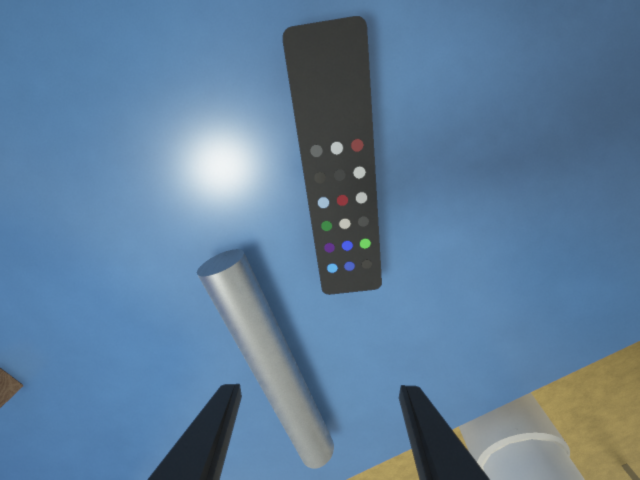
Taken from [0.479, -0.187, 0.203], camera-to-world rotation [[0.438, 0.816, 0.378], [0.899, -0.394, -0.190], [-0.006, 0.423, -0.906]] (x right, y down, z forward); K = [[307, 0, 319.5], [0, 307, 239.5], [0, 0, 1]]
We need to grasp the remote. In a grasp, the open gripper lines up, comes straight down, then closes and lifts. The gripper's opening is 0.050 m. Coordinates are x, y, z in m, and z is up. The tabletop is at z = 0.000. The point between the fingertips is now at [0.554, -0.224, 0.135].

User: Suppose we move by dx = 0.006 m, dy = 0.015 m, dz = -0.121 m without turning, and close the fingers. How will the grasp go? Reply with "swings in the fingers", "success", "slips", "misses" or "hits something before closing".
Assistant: success

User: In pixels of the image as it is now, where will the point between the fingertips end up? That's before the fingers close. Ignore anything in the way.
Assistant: [344, 232]

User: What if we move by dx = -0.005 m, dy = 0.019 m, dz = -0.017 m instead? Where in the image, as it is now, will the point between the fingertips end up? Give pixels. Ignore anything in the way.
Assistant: [362, 323]

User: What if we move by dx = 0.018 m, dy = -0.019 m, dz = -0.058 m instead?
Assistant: [303, 326]

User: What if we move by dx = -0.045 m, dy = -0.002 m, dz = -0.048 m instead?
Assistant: [267, 219]

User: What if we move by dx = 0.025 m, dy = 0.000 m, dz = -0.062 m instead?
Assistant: [341, 319]
